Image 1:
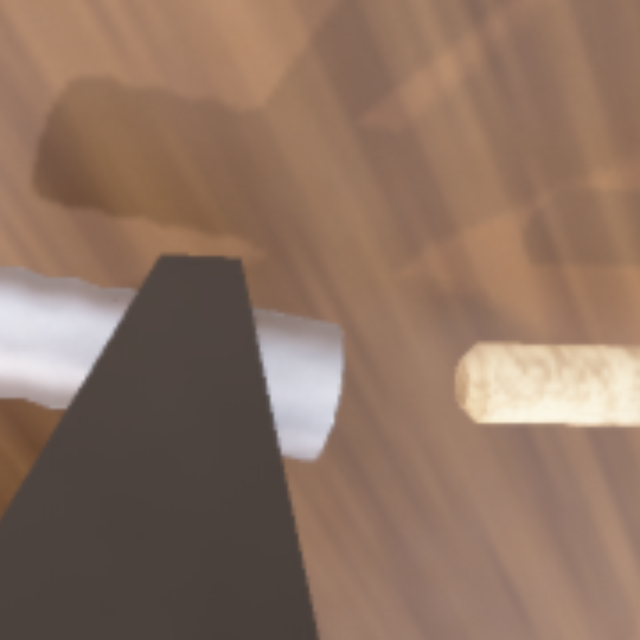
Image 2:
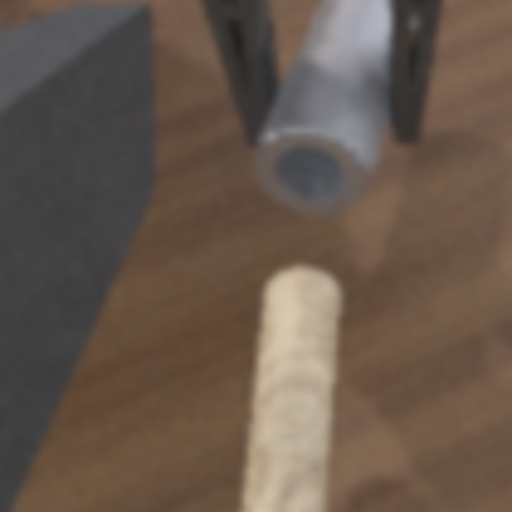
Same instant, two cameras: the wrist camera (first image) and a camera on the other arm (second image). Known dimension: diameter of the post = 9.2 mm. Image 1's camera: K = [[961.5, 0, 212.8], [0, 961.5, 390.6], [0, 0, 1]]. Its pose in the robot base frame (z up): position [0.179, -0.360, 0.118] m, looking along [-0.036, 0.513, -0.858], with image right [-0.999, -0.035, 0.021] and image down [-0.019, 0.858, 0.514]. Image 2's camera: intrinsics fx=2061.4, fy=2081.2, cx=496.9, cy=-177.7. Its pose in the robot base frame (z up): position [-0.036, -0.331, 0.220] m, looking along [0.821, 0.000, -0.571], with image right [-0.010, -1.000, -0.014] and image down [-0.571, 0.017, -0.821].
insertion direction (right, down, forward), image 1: [1.00, 0.02, 0.04]
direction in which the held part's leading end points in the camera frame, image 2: [-0.17, 0.55, -0.82]
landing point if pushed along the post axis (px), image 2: [302, 266]
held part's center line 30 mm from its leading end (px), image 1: [58, 342]
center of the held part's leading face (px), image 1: [324, 392]
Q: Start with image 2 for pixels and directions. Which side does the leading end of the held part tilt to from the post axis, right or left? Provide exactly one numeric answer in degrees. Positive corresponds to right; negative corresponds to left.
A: -11
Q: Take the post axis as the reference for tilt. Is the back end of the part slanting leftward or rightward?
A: It slants rightward.
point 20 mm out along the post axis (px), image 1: [289, 379]
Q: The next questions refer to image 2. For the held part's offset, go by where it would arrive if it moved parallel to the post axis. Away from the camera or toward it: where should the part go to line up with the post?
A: Away from it
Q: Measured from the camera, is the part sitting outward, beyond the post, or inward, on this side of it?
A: Inward
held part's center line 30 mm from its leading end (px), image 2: [362, 29]
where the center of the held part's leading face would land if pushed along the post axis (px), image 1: [468, 395]
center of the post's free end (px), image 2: [303, 282]
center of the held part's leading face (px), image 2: [310, 173]
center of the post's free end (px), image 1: [461, 382]
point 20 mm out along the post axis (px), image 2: [313, 170]
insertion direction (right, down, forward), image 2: [0.01, 0.57, -0.82]
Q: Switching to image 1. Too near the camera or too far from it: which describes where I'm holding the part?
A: Too near the camera.
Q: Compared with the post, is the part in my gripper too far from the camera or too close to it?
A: It's too close to the camera.
